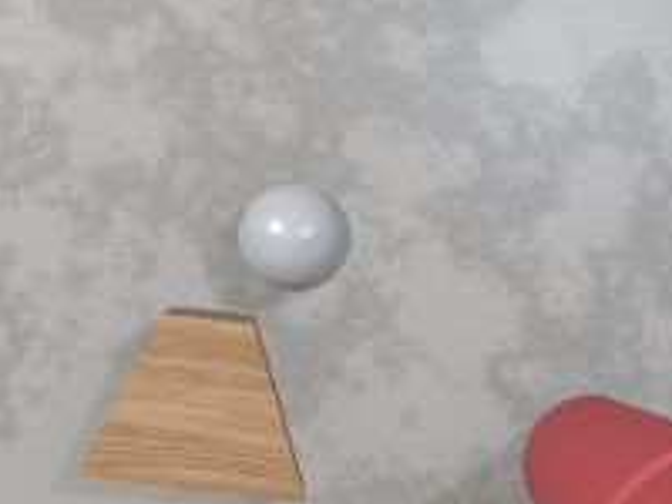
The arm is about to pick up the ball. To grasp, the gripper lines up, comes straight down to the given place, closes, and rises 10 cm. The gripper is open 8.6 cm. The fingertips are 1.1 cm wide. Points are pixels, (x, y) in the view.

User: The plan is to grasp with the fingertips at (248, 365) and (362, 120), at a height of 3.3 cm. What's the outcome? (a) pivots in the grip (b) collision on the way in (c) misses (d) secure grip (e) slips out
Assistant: e
